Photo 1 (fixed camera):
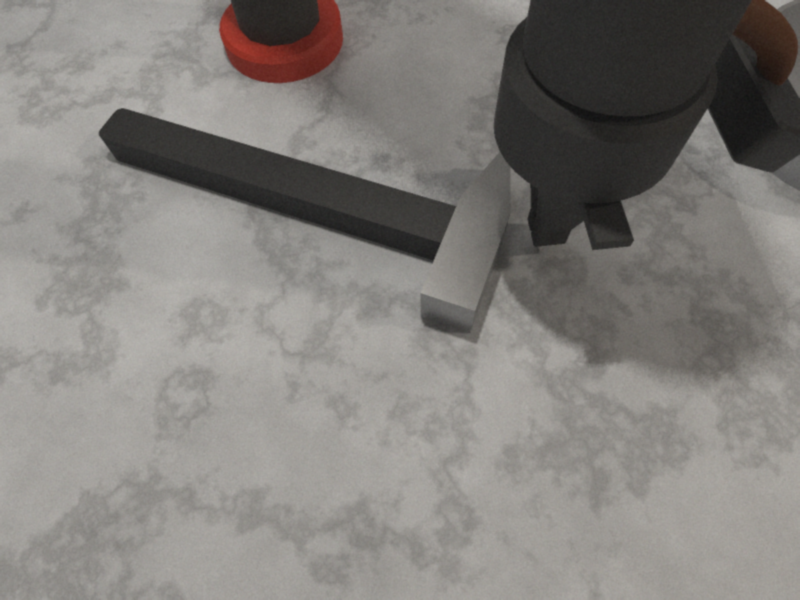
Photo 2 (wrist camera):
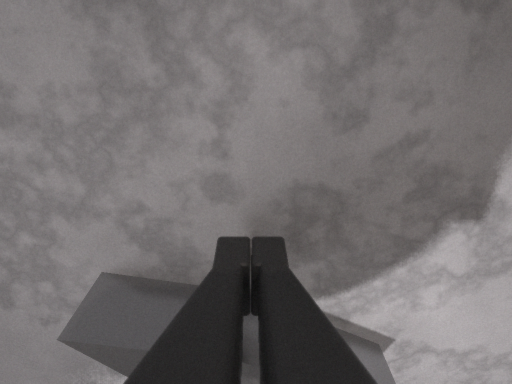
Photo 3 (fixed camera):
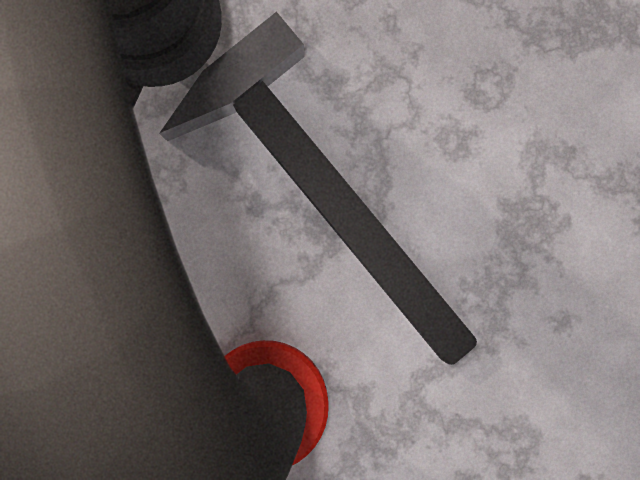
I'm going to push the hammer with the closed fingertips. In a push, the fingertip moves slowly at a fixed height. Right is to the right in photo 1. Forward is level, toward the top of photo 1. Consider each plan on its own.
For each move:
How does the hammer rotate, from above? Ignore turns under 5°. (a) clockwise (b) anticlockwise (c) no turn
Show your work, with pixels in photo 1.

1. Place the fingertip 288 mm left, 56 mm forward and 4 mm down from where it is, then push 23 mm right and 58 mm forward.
Center of mass: (447, 236)
Path: (95, 169) to (146, 102)
Looking along the push, its line passes 236 mm left of the center of mass.
Pushing on the left turns it clockwise.
Answer: a

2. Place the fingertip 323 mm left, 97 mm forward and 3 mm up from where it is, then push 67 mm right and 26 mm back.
Center of mass: (447, 236)
Path: (54, 115) to (143, 143)
The line of the push goes through the center of mass.
That leaves almost no lever to turn it.
Answer: c

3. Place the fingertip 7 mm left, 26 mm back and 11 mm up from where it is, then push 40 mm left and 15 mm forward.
Center of mass: (447, 236)
Path: (543, 259) to (470, 237)
Looking along the push, its line passes 1 mm left of the center of mass.
That leaves almost no lever to turn it.
Answer: c
